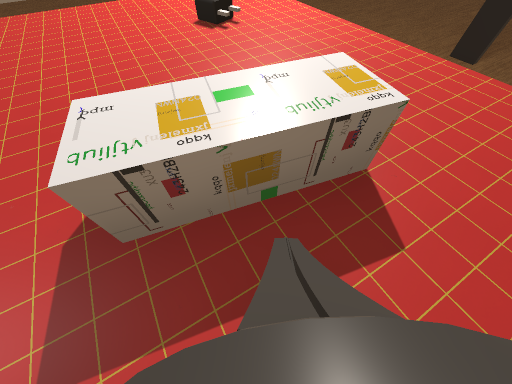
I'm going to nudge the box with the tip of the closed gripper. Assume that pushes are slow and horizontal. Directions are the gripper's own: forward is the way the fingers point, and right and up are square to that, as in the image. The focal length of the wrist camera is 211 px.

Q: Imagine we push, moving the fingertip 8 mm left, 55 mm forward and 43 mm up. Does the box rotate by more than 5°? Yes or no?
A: Yes

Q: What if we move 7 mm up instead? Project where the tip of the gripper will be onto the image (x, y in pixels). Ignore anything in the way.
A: [285, 238]

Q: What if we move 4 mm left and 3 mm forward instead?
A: [275, 248]

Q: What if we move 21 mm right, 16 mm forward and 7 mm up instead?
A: [327, 221]
